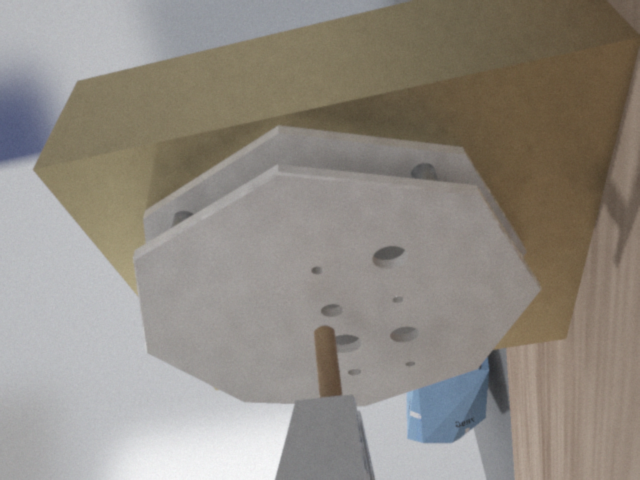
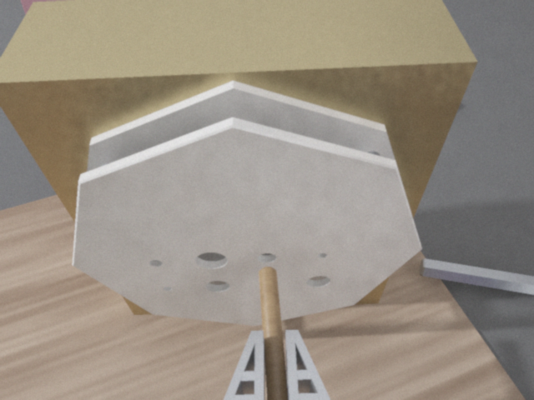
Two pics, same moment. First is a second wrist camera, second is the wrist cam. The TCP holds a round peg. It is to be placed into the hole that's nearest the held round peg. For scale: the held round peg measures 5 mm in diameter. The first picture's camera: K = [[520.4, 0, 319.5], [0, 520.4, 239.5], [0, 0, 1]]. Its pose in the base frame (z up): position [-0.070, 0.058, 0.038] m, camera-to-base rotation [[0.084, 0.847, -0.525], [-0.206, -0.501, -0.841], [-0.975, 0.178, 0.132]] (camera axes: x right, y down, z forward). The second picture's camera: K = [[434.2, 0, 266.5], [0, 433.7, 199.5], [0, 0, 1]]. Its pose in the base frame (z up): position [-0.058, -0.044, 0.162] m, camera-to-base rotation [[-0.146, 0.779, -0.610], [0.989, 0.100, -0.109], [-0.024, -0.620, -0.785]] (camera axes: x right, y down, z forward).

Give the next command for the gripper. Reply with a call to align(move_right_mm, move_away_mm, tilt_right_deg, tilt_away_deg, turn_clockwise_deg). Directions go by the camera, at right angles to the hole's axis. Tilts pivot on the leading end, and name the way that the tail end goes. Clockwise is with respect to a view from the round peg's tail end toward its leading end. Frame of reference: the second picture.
align(0.0, 2.2, -2, -3, 0)
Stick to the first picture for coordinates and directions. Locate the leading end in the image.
(323, 329)
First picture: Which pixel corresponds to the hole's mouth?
(332, 310)
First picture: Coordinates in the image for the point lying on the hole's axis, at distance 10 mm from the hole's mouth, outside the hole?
(334, 347)
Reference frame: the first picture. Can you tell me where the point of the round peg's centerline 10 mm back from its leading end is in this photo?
(327, 367)
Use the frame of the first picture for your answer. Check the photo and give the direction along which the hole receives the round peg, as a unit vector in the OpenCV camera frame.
[-0.04, -0.74, 0.67]
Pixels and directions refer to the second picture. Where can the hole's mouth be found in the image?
(267, 258)
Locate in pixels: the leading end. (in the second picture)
(267, 269)
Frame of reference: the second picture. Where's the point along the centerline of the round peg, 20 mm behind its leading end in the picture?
(273, 341)
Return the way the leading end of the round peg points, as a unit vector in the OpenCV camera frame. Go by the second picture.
[-0.07, -0.81, 0.58]
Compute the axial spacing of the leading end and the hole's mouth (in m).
0.0048
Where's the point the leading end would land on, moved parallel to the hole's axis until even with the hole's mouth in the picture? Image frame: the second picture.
(266, 254)
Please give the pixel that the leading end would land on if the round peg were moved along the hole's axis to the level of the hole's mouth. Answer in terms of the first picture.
(323, 312)
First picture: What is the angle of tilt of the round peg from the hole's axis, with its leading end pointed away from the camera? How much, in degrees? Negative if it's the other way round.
2.2
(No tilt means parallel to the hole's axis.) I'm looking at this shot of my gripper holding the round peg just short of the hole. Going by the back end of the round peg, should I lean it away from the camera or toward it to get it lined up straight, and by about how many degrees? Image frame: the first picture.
Away from the camera, 2.2°
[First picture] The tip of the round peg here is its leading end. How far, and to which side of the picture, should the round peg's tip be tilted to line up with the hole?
2.3° to the right
